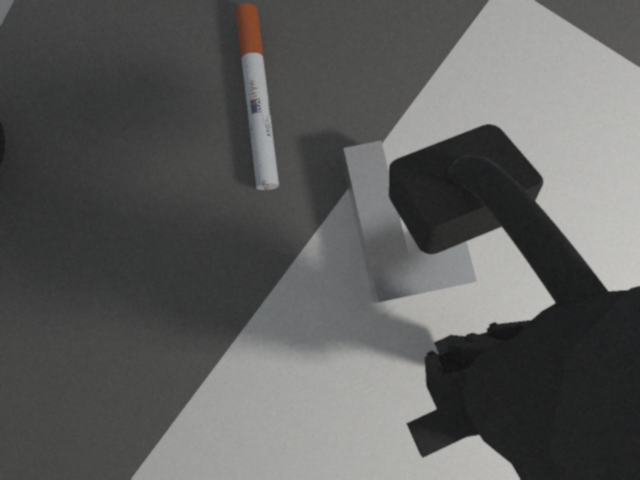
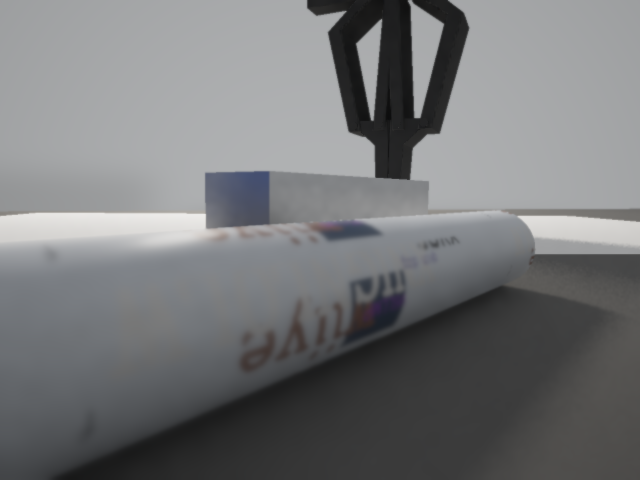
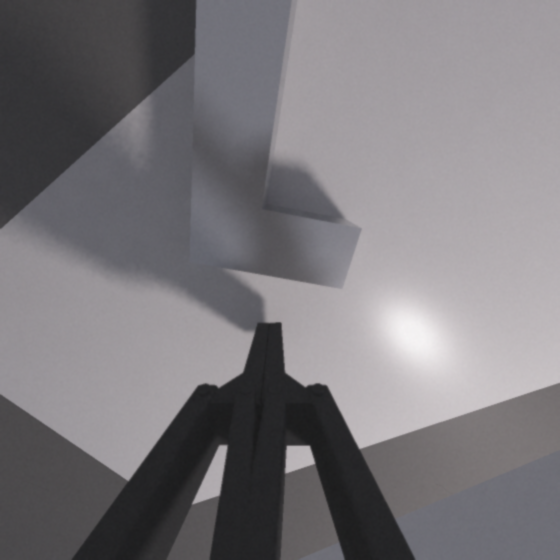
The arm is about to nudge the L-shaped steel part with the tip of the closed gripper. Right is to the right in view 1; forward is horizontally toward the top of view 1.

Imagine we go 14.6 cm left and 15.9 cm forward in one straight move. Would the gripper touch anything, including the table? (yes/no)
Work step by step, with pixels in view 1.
Path of the gripper's tip: (449, 354) to (239, 129)
Height above the table: 1.1 cm to 1.1 cm
After 3.4 cm, a finger hits the L-shaped steel part at (426, 292).
Answer: yes
